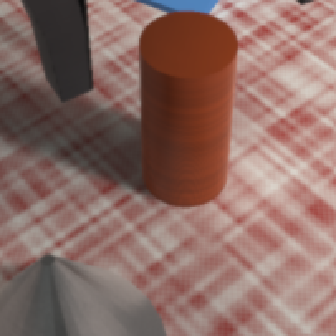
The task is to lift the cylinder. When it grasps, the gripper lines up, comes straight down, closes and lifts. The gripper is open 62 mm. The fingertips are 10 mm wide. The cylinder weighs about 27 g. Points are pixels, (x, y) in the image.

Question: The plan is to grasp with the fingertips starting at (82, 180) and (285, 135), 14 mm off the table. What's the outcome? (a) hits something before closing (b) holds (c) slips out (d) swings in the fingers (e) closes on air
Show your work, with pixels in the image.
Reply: Way in: clear.
The fingers overlap it by 40 mm from their tips.
Width at the pads: 25 mm
Once gripped, the pads press on it about 5° from head-on.
Weight: about 27 g
Center of mass: (186, 112), 6 mm horizontally from the middle of where it's gripped
The pads can hold that.
Answer: b
